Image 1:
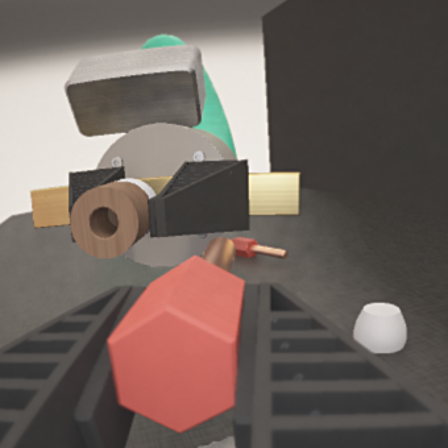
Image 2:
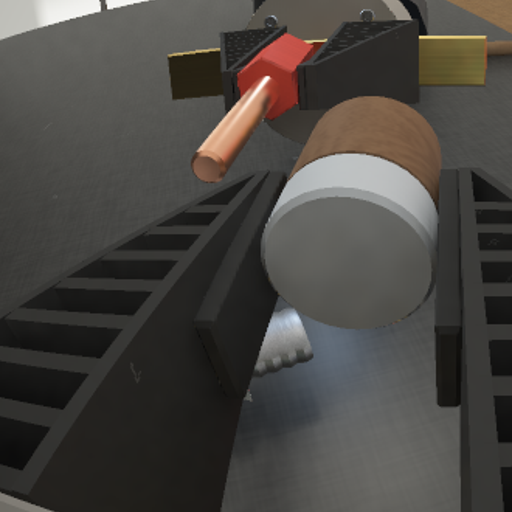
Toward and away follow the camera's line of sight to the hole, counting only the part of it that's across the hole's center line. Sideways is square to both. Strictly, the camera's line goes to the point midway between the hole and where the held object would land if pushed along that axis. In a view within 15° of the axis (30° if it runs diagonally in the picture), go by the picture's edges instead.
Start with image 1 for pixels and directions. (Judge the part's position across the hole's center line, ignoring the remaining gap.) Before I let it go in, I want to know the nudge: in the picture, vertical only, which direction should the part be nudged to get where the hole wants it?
Up

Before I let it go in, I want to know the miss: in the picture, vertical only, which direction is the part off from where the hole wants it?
Down

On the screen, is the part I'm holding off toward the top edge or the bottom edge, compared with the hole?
bottom

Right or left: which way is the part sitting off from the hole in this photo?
right

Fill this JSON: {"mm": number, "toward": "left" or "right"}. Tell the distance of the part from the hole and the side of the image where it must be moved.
{"mm": 33.2, "toward": "left"}
